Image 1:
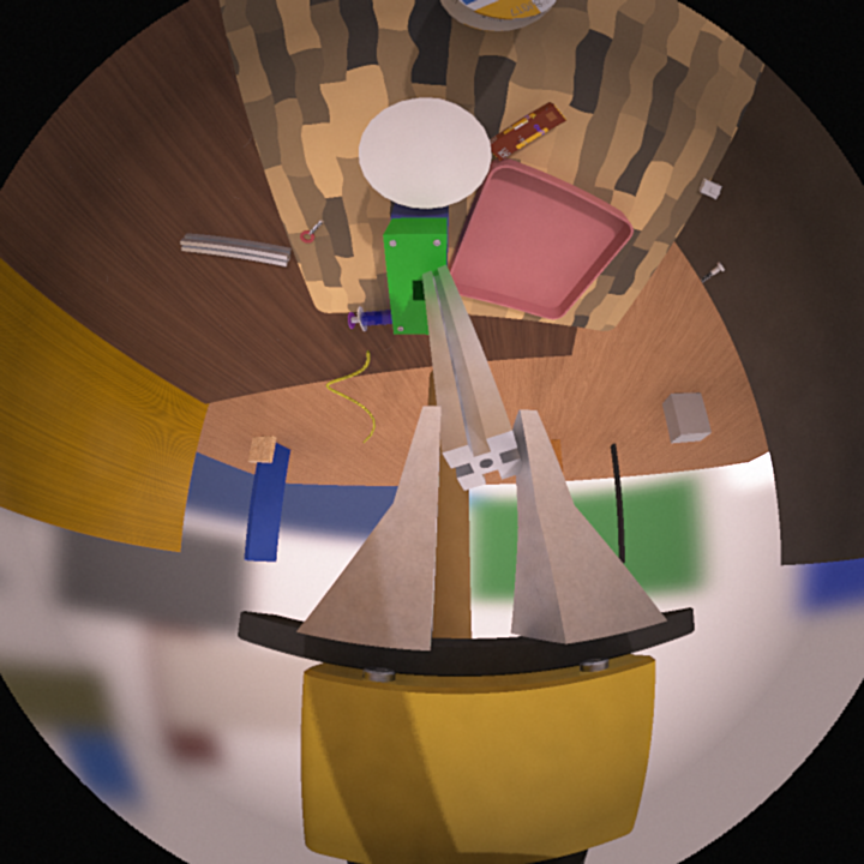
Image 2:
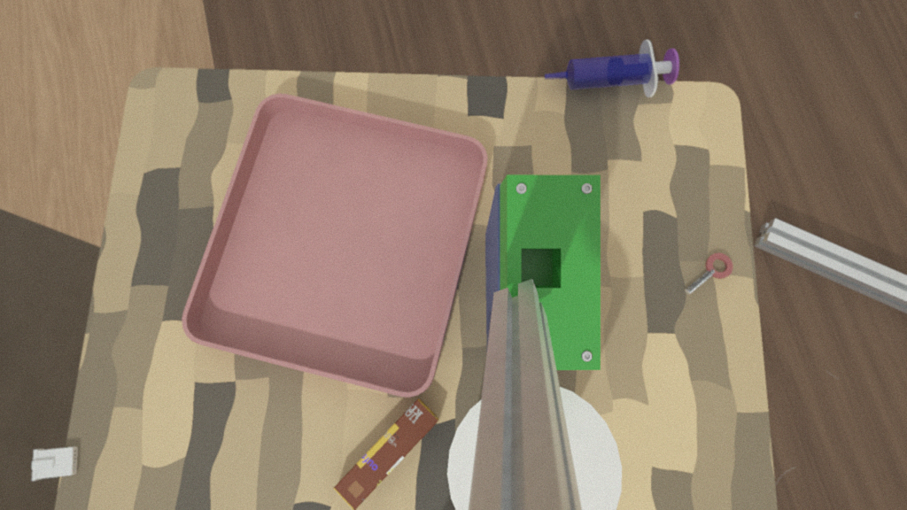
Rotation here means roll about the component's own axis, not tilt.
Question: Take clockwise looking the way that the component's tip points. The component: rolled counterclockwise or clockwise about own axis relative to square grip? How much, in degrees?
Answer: 22.3 deg counterclockwise

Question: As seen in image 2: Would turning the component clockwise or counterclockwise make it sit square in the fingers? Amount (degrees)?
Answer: 22.3 deg clockwise

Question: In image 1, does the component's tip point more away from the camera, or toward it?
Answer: Away
